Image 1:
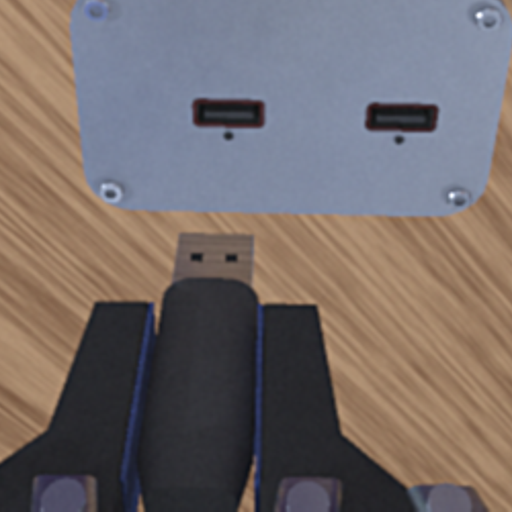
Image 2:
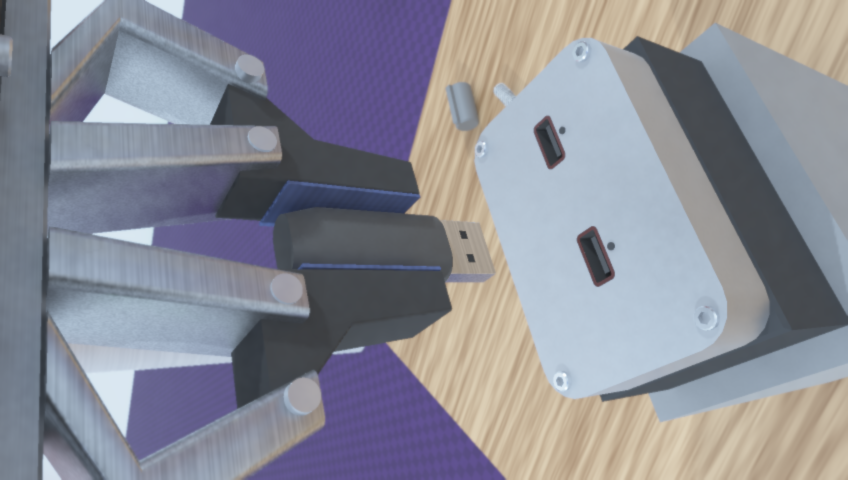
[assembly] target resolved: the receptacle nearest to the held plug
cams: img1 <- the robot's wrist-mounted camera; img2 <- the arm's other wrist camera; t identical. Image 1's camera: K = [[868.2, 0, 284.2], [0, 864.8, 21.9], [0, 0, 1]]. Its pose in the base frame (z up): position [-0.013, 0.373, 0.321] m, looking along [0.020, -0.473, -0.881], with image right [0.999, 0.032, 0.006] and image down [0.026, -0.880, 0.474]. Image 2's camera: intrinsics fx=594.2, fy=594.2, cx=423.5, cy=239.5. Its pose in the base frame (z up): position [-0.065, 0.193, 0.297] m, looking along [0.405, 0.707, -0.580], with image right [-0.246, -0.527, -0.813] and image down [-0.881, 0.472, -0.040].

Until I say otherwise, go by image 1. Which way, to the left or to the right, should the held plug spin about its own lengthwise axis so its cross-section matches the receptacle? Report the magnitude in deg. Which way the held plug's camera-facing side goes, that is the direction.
0 degrees
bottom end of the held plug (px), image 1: (216, 242)
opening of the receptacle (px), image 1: (228, 113)
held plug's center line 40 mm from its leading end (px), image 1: (193, 476)
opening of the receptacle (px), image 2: (595, 256)
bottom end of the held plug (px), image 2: (481, 252)
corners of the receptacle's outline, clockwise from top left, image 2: (579, 238), (593, 229), (612, 274), (597, 283)
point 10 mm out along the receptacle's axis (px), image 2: (567, 255)
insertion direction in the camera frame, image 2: [0.81, 0.04, 0.58]
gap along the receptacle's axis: 37 mm
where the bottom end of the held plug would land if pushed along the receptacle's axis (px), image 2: (595, 256)
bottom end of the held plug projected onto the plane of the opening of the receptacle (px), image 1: (228, 113)
